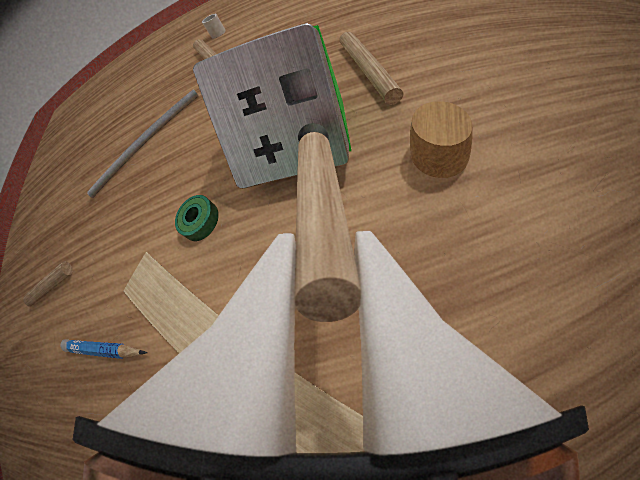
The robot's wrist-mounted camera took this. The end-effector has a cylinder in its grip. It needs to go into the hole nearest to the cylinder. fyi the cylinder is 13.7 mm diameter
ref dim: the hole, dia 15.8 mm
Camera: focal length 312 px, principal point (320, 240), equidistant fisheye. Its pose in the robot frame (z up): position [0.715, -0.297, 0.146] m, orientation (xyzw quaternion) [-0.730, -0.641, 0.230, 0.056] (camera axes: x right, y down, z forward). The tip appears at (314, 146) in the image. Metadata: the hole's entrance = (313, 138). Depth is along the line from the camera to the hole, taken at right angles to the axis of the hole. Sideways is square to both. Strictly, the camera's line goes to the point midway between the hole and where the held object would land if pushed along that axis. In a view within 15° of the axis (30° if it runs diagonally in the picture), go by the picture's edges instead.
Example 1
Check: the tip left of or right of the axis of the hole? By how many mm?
2.0 mm right

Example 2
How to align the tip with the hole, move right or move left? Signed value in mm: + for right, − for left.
-2.0

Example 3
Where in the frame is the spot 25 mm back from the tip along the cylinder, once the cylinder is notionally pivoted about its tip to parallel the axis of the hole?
(307, 166)

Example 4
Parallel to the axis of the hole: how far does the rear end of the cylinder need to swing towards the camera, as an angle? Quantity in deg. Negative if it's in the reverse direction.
1

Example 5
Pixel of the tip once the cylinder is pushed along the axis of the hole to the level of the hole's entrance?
(319, 133)

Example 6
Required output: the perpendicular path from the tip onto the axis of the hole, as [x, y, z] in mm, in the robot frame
[0.9, -3.6, -1.4]

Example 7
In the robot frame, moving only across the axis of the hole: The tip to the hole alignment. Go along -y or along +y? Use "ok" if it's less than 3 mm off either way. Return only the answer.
-y

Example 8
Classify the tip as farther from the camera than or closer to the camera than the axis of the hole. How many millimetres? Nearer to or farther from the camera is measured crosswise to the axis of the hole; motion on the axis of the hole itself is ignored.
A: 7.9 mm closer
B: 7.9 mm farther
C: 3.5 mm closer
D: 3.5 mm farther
C

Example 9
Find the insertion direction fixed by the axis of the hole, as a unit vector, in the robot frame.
[-0.83, 0.00, -0.55]

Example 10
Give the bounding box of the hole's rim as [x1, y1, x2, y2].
[298, 123, 328, 152]

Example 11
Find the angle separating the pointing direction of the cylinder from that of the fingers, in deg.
16

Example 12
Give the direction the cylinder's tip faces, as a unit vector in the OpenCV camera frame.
[-0.05, -0.60, 0.79]

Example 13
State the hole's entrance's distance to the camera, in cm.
16.3 cm

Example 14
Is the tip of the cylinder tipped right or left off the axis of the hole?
left

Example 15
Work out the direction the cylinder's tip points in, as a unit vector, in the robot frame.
[-0.88, -0.11, -0.47]

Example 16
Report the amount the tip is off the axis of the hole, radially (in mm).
4.0
